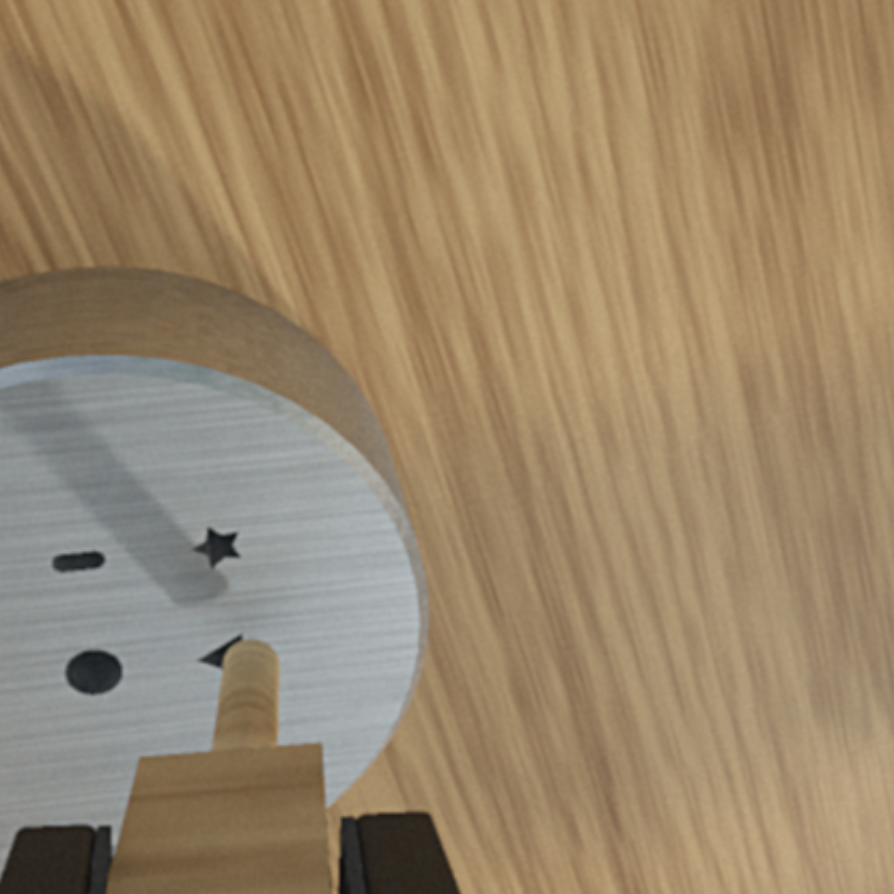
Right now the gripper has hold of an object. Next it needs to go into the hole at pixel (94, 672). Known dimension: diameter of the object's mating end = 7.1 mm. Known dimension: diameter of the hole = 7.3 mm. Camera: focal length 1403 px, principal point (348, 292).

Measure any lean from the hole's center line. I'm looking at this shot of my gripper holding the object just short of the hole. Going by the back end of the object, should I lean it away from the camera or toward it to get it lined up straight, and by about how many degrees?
Away from the camera, 19.4°

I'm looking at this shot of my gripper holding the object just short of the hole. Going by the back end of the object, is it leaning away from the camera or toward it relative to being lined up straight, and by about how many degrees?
Toward the camera, 19.4°

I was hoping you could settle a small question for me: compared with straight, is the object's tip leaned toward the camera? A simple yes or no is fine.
No

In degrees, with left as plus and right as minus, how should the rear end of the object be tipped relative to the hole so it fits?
-5.4°

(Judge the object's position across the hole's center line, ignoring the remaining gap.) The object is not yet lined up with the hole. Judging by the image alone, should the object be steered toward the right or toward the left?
Toward the left

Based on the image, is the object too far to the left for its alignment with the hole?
No

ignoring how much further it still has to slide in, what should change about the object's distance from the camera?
make it farther

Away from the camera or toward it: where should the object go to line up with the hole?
Away from it
